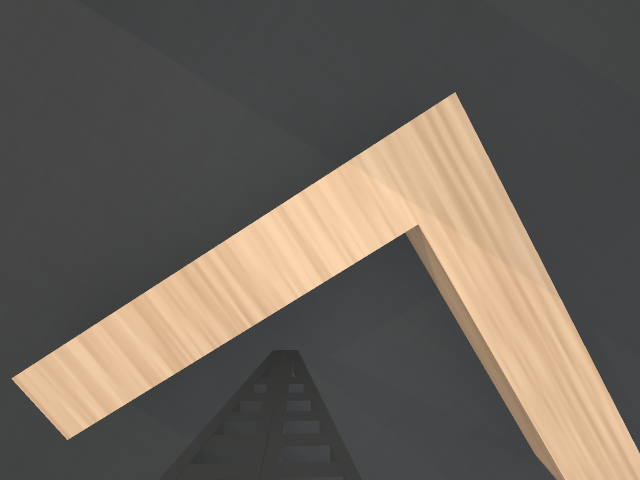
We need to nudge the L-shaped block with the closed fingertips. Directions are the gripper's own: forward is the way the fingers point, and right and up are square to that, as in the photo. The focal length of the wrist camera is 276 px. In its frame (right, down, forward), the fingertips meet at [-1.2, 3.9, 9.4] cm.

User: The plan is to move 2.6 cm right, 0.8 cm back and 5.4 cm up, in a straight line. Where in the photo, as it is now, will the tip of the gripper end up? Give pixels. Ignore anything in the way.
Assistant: [372, 194]

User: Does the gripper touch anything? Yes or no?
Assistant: Yes
